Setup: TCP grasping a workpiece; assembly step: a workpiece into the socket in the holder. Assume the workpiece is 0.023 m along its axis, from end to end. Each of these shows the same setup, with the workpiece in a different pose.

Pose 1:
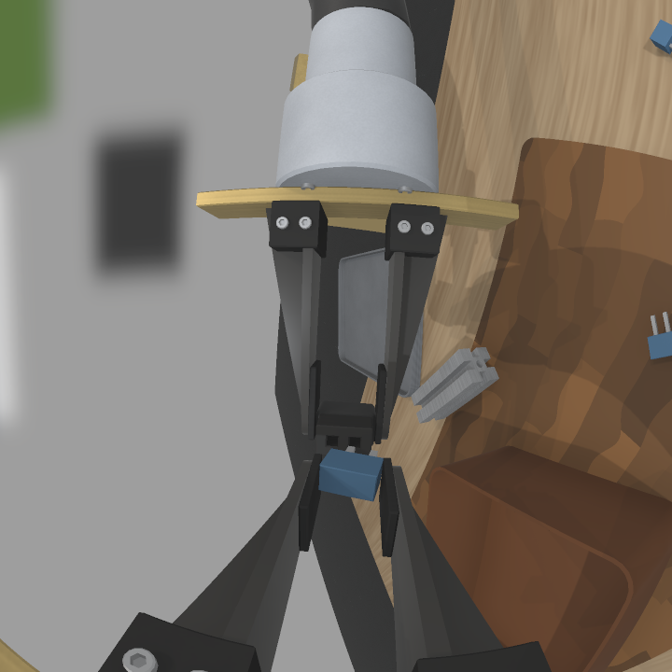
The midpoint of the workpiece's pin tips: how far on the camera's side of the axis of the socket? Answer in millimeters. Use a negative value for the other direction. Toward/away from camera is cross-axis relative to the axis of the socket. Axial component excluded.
-1.7
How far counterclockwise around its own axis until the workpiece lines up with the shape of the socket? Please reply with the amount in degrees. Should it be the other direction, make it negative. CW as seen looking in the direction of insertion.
+2
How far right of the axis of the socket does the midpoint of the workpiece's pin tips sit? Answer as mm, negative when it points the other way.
+6.9
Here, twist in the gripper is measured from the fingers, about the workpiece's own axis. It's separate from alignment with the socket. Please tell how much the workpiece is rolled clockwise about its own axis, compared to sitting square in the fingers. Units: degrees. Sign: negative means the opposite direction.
+2

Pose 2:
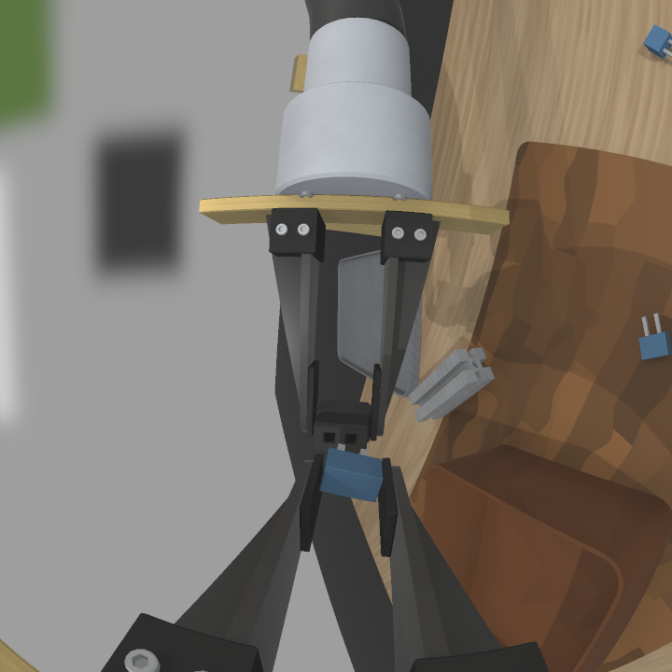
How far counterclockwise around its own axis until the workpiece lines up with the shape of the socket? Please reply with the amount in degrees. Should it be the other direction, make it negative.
+11
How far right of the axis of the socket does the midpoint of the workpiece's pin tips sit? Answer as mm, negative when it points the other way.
+4.7
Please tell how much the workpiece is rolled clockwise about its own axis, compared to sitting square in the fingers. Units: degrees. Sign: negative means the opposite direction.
+11
